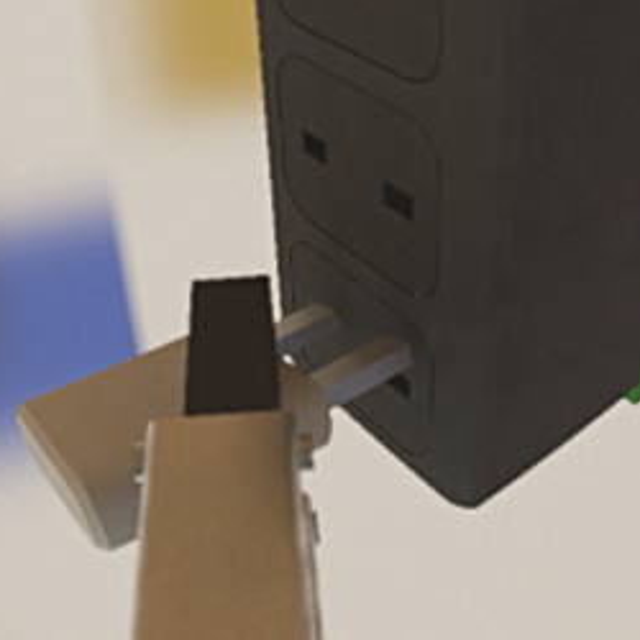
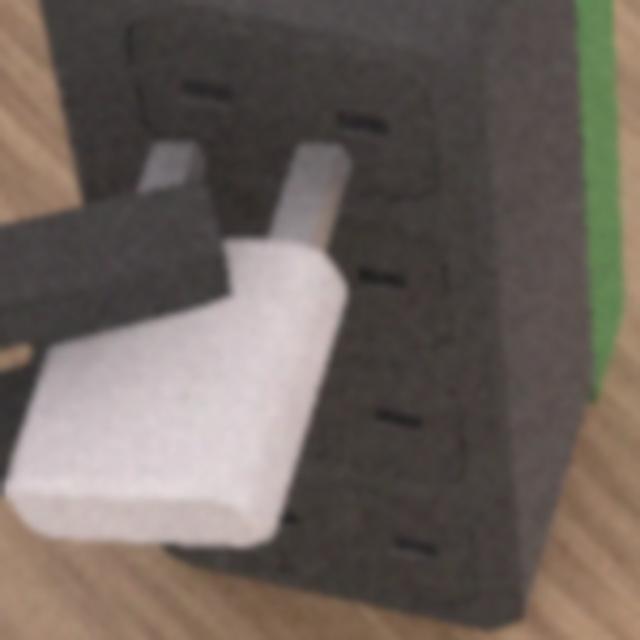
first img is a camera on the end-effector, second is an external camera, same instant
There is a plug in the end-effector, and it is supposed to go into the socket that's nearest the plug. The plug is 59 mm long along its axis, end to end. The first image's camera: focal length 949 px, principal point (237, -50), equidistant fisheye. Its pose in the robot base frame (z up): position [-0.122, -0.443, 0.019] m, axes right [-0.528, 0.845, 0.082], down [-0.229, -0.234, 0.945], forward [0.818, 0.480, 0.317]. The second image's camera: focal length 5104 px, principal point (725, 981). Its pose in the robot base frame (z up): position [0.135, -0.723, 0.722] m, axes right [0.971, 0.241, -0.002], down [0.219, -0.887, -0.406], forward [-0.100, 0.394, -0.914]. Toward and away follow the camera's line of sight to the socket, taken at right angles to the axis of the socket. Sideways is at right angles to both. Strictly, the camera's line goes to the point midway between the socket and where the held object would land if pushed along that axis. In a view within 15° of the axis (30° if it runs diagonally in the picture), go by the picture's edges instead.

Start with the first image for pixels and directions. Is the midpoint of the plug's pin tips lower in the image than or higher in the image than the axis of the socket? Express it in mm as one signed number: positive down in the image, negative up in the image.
-2.3
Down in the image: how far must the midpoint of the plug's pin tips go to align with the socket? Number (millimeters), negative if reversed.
2.3
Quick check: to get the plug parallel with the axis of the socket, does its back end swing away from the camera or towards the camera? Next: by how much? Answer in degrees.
Towards, 1°
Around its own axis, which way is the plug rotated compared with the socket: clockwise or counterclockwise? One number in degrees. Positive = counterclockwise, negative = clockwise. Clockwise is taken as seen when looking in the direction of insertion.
18
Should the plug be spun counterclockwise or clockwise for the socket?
Clockwise
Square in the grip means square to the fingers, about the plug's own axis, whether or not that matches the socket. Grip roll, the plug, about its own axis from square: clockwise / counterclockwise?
Counterclockwise
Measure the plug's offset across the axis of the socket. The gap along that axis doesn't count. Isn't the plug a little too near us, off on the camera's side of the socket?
Yes
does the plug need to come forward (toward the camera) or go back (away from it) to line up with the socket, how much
back, 9.6 mm
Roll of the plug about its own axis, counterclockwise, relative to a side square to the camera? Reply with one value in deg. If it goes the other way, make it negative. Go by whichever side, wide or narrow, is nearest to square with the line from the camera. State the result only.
-31
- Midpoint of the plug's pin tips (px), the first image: (364, 330)
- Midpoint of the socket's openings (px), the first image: (356, 348)
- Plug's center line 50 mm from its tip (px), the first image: (105, 454)
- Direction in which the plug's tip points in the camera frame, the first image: [0.85, -0.24, 0.46]
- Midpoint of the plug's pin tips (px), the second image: (253, 149)
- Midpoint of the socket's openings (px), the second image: (283, 109)
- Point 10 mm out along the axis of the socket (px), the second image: (263, 171)
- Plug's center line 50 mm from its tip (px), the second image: (154, 460)
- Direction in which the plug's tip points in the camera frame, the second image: [0.22, -0.89, 0.41]
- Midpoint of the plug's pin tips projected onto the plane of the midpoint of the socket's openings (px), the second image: (256, 139)
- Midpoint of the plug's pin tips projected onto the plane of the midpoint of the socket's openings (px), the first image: (372, 326)
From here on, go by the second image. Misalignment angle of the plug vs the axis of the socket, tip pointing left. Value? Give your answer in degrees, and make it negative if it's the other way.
1
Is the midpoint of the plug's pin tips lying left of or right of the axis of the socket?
Left
